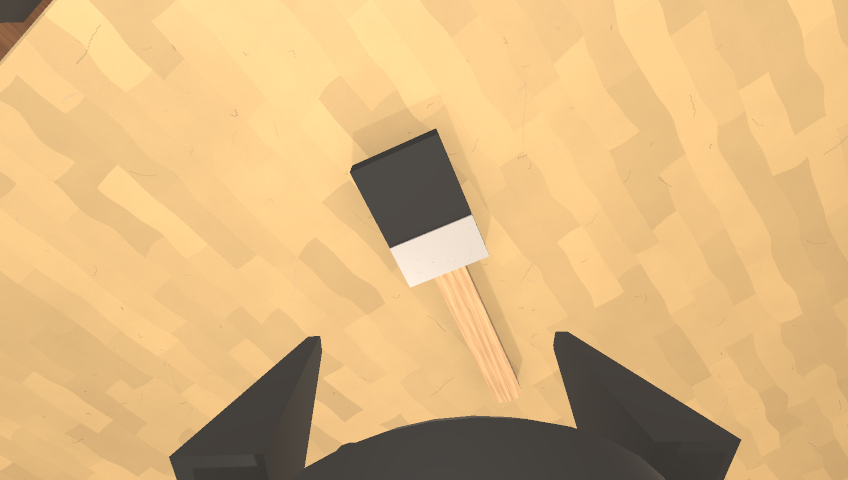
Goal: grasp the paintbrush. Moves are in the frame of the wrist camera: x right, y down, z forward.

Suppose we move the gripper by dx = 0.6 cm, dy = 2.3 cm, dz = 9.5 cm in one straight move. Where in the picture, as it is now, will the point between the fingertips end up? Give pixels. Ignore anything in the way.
(445, 344)

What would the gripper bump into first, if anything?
Nothing

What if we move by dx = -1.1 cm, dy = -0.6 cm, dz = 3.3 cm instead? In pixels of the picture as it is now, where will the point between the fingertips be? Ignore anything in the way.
(403, 301)

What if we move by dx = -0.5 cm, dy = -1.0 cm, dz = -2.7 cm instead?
(420, 323)

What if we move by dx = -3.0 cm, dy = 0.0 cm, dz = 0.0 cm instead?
(328, 341)

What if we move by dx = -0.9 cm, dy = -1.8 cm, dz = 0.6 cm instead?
(407, 273)

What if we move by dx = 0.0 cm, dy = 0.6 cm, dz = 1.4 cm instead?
(437, 351)

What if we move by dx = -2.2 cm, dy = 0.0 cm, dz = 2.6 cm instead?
(371, 323)

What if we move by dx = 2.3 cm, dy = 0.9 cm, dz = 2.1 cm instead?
(507, 355)
